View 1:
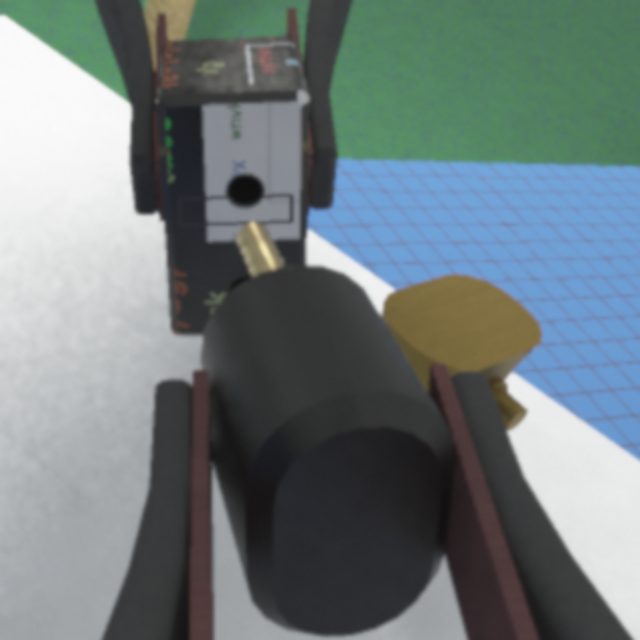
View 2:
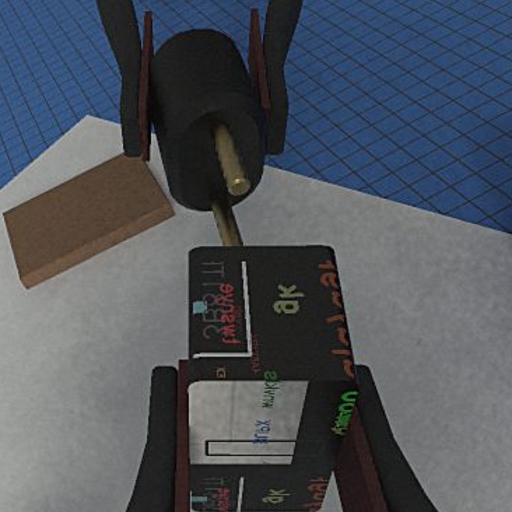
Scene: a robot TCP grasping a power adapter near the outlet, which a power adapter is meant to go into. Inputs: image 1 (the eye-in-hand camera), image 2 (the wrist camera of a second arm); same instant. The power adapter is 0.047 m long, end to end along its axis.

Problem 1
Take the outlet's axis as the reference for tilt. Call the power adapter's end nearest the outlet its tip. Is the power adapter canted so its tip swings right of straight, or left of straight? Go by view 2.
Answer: Right

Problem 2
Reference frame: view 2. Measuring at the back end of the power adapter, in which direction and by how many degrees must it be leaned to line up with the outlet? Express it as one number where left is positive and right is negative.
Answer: -10°

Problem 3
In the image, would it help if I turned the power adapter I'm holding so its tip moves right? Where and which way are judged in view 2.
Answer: No

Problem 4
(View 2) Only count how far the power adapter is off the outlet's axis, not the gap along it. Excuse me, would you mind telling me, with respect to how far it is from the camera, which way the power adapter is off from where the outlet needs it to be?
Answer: Too near the camera

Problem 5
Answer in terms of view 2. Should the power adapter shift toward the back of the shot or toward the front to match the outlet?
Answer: Toward the back

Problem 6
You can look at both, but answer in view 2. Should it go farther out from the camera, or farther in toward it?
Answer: Farther out from the camera, 5 mm.
